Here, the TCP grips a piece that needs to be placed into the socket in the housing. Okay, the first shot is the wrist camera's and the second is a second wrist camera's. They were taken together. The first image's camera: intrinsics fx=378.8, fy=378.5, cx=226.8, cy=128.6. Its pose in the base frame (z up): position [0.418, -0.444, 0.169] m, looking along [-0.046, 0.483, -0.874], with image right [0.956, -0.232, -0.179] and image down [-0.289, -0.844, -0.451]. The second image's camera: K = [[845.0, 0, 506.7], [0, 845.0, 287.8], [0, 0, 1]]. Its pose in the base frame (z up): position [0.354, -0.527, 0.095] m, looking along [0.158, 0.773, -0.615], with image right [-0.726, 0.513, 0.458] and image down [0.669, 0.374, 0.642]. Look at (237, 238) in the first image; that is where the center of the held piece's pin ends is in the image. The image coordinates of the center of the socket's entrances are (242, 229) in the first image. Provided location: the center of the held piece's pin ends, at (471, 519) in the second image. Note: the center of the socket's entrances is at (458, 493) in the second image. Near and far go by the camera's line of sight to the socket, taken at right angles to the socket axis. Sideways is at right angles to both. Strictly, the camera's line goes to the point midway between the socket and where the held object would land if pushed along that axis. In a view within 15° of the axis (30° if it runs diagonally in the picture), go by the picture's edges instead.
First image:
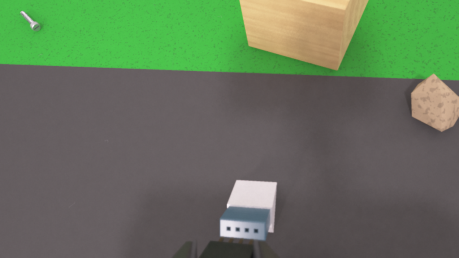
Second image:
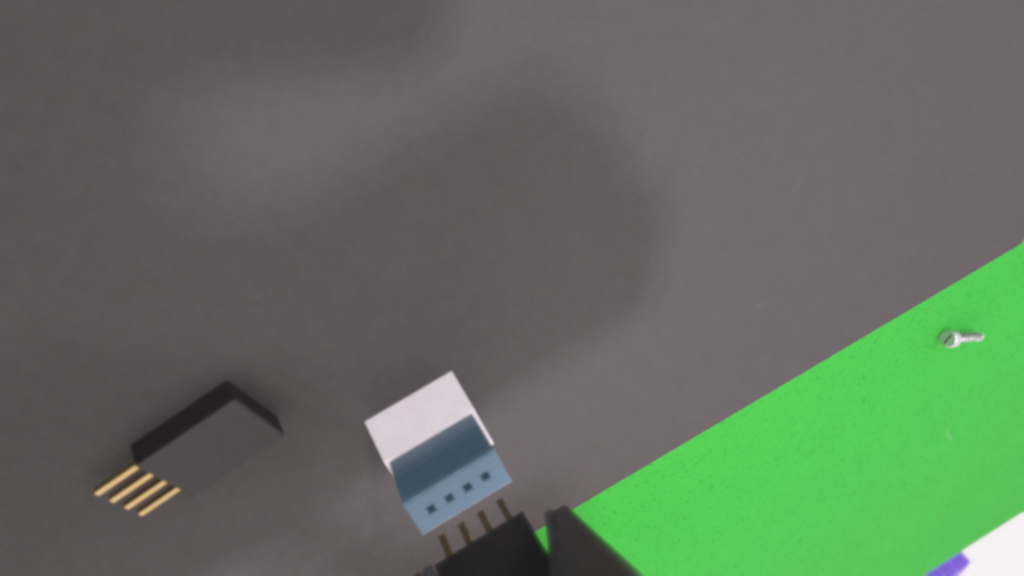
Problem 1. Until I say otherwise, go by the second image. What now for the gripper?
It's lined up and straight, so slide it straight in.
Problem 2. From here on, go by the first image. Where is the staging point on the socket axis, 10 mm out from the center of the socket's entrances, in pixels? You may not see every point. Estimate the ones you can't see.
(237, 240)
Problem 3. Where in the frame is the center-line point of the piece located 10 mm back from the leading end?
(231, 250)
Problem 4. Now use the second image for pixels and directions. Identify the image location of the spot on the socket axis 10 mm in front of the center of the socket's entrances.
(472, 522)
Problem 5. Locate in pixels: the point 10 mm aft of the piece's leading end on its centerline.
(487, 552)
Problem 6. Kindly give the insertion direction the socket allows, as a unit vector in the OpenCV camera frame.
[-0.27, -0.23, 0.94]
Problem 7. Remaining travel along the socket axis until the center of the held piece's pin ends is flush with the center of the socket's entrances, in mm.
9 mm
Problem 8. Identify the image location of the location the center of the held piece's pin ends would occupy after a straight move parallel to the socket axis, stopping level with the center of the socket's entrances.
(459, 493)
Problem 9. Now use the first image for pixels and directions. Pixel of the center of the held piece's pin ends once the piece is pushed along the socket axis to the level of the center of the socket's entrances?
(241, 229)
